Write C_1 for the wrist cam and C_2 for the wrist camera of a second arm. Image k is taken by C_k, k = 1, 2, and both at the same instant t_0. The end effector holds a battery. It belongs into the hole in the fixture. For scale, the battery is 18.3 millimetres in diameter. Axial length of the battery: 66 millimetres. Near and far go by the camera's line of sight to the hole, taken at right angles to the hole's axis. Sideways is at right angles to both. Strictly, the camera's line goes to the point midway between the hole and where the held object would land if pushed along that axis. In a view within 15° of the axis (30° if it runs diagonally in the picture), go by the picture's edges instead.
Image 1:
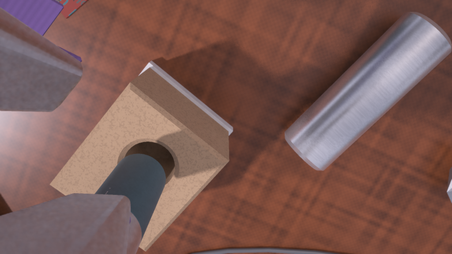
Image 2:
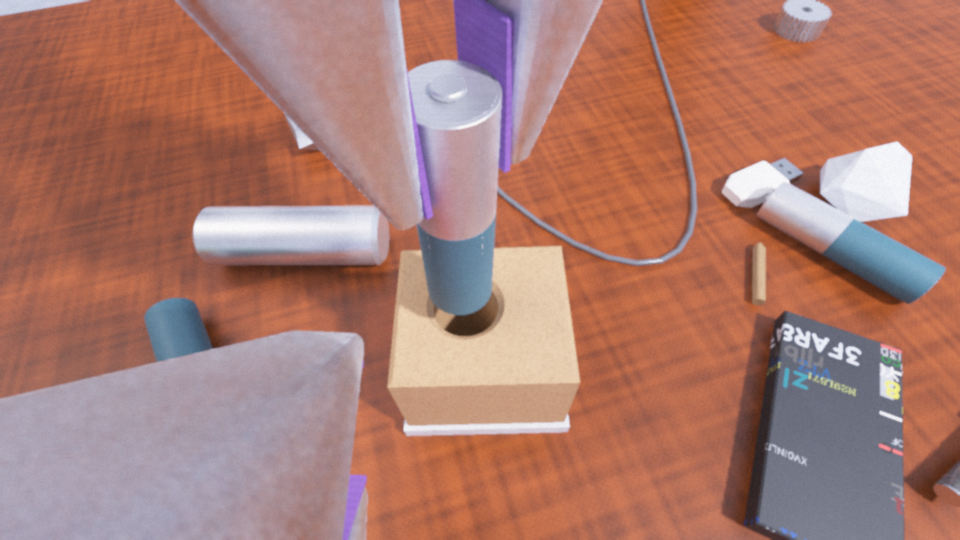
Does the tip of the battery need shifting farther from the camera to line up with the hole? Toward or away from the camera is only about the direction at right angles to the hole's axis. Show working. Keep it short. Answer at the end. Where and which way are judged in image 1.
Image 1: leading end at (140, 177), hole at (148, 167)
Image 2: leading end at (460, 287), hole at (465, 304)
Let g be the gap along the axis, d the offset away from image 1's camera, and s the offset to the right in image 1
s ≈ -1.0 mm
In image 1 it looks 4.1 mm out along the axis: 0.43 g + 0.9 d + 0.01 s = 4.1
In image 2 it looks -1.0 mm across the axis (right is positive): 0.99 d - 0.12 s = -1.0
Solving: g = 11.9 mm, d = -1.1 mm
Answer: Yes
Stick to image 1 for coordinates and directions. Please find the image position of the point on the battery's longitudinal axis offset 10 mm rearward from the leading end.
(133, 189)
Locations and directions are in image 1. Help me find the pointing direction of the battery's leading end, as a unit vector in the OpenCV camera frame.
[0.04, -0.31, 0.95]
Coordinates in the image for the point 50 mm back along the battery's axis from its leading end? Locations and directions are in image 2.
(452, 156)
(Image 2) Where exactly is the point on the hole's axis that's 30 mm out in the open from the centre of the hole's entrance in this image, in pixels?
(458, 245)
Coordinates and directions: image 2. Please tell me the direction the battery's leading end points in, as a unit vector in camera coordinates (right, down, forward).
[0.00, 0.54, 0.84]
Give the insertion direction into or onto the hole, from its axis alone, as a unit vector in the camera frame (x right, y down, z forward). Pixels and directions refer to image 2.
[0.03, 0.56, 0.83]
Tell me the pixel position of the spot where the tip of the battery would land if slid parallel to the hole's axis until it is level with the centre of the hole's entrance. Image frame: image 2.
(462, 307)
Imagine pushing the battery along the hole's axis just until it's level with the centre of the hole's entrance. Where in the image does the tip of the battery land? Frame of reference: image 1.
(147, 164)
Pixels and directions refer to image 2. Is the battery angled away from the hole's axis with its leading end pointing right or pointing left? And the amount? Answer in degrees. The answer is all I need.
Left, 2°
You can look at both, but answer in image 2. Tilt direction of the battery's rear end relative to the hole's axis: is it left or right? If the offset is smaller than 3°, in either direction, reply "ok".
ok
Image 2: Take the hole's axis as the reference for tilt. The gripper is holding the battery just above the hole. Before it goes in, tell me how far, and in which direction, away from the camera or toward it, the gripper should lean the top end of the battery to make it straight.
2 degrees, away from the camera
